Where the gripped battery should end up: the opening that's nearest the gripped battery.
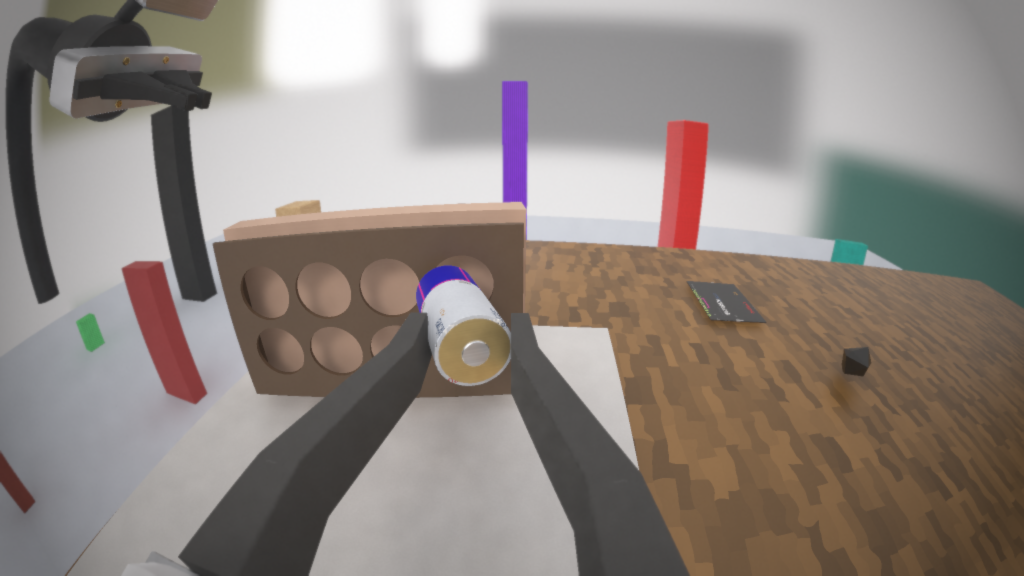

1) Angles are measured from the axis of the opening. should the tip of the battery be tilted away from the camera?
no

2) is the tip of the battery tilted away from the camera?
yes

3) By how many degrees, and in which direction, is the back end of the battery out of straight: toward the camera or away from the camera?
3.1°, toward the camera

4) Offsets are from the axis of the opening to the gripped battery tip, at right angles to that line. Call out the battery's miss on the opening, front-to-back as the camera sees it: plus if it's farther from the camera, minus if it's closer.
+2 mm

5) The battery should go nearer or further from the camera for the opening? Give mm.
Nearer, 2 mm.

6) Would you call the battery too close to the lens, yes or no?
No

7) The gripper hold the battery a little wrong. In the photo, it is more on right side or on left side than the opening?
Left side

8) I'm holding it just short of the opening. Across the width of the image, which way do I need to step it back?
To the right.

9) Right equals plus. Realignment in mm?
6 mm

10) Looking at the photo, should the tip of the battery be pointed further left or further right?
It should be pointed further right.
